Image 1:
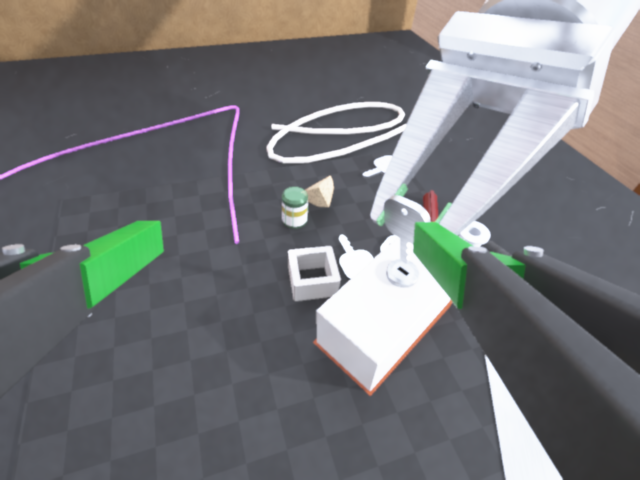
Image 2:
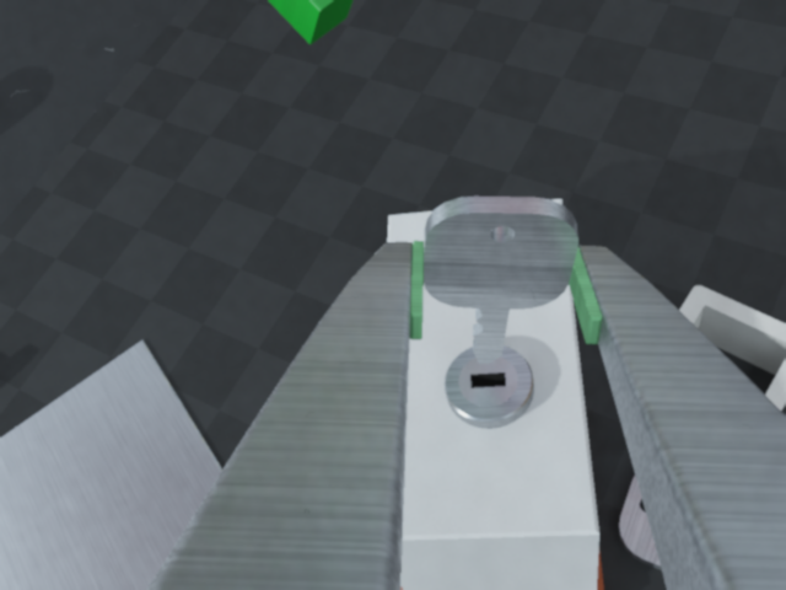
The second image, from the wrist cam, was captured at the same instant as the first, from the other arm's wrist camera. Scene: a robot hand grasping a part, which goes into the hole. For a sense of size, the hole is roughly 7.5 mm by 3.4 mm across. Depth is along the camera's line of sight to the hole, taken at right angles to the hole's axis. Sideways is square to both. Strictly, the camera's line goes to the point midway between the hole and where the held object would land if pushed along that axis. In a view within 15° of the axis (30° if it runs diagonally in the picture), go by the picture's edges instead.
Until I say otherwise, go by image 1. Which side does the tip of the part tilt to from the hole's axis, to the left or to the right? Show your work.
Tip at (405, 262)
30 mm back along its center line: (406, 224)
If it were straight, that would be at (415, 228)
The difference has a component of 10.4 px to the left
At about 1.98 px/mm, that's 10.4 / 1.98 = 5.3 mm
Its rear end leans asin(5.3 / 30) = 10° that way, so its tip points to the right
So: Right
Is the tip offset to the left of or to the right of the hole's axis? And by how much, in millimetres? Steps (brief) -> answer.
Tip at (405, 262), hole at (403, 271)
Gap along the axis ≈ 9.2 mm
Pushed straight in, it lands at (403, 271)
Its miss has a component of 0.1 px to the right
Scale that way ≈ 1.73 px/mm
Offset = 0.1 / 1.73 = 0.1 mm
So: 0.1 mm right
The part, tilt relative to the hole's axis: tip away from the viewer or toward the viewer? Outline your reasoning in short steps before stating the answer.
If it were straight, the part would be seen about 38° from end-on
It's seen about 40° from end-on
Its rear end leans 40 - 38 = 2° away from the viewer, so its tip points toward the viewer
So: Toward
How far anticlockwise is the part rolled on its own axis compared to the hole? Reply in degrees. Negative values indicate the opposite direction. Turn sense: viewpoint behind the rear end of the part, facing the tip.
0
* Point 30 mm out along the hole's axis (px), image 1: (412, 239)
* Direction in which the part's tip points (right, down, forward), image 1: [0.15, 0.69, 0.71]
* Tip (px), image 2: (483, 358)
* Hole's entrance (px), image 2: (488, 380)
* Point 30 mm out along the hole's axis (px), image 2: (473, 302)
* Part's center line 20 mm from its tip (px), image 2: (491, 299)
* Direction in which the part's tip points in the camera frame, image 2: [0.01, 0.61, 0.79]
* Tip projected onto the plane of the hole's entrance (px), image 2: (487, 380)
